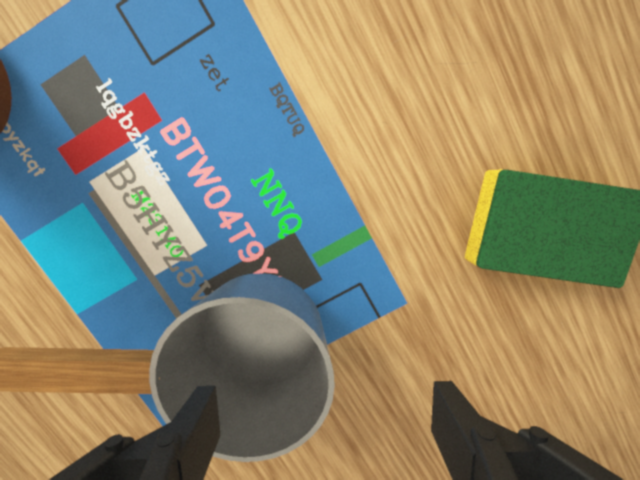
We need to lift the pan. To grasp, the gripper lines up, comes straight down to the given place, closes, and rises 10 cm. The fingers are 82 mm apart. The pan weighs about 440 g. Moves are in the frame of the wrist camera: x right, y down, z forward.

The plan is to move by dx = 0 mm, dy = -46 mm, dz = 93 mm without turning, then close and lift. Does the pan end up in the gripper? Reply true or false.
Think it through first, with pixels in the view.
Open fingertips: (261, 270) and (383, 267)
Their height above the table: 31 mm
Way in: a finger hits the pan at (251, 298).
Answer: false

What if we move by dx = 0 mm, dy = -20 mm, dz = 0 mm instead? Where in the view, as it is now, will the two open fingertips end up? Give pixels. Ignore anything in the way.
(218, 358) and (432, 353)

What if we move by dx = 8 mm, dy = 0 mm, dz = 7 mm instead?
(244, 402) and (447, 398)
